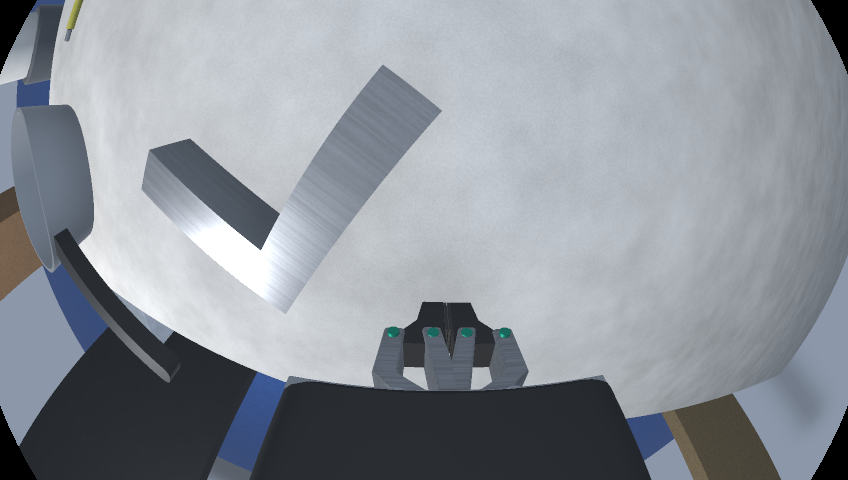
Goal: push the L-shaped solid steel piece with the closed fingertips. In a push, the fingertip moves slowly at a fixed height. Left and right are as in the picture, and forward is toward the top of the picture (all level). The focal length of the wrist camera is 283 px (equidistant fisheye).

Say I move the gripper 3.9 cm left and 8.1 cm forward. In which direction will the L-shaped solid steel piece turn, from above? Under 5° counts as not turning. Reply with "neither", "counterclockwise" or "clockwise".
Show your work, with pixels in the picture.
The push goes from [445, 314] to [343, 130].
In the picture, it goes mostly up.
The center of mass is at [271, 201]. Projected to the push's height, it's at [278, 196].
The push's line passes right of the center of mass.
Pushing up, right of the center of mass, turns it counterclockwise.
Answer: counterclockwise

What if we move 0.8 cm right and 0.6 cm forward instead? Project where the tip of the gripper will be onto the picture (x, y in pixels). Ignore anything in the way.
[464, 304]

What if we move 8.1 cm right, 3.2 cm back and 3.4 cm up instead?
[601, 394]
